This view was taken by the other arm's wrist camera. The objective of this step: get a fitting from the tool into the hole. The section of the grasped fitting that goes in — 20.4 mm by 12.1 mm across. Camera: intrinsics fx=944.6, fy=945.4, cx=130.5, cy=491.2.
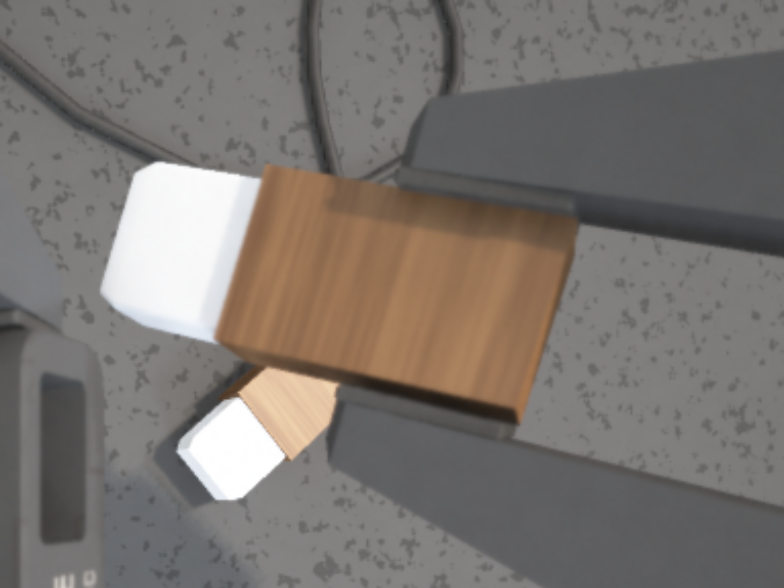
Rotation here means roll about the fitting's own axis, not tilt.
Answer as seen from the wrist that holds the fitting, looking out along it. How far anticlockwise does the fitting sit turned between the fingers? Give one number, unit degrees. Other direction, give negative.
-8.6

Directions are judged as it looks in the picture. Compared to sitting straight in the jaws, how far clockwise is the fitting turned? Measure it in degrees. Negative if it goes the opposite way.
+8.6

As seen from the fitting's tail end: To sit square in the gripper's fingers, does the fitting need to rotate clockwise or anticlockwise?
anticlockwise
